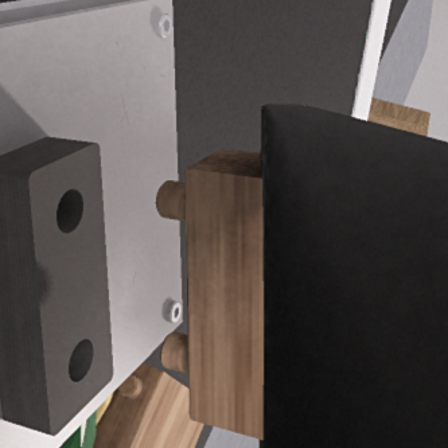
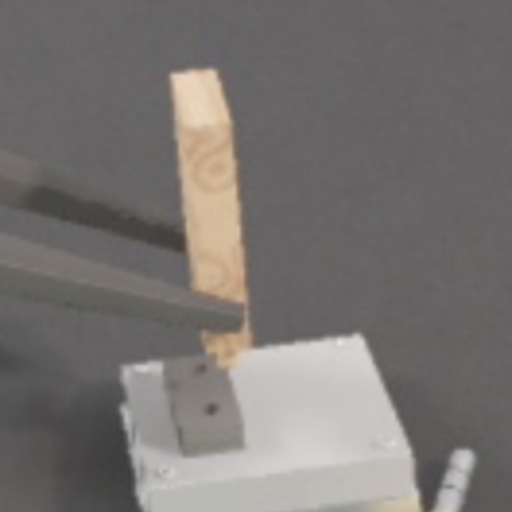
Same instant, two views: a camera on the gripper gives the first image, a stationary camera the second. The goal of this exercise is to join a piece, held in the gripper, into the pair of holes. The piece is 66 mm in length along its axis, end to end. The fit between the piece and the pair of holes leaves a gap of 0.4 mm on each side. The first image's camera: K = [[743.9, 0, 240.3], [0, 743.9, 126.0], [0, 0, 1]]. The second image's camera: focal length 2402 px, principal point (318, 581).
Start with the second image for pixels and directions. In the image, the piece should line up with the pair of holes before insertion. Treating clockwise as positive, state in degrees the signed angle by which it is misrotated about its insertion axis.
+2°
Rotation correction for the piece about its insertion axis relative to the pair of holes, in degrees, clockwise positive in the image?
-2
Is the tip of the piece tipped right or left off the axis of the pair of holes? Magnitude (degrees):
0 deg
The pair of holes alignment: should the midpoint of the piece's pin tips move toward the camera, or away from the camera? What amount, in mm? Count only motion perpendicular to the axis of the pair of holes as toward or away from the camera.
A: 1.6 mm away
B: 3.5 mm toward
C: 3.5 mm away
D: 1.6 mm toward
D
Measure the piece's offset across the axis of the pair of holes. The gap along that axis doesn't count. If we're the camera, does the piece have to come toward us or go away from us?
toward us
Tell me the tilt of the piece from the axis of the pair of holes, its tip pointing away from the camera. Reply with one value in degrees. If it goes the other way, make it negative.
0
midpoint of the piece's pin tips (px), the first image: (165, 275)
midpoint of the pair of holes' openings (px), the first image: (75, 287)
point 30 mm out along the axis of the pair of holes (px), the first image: (266, 330)
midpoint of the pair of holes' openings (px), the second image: (201, 389)
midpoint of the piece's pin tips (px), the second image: (223, 344)
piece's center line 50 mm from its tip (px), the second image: (205, 159)
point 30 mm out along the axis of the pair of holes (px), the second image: (190, 281)
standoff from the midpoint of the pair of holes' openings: 11.1 mm
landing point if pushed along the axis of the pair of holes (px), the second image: (227, 383)
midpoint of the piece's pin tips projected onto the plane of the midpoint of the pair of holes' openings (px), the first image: (101, 262)
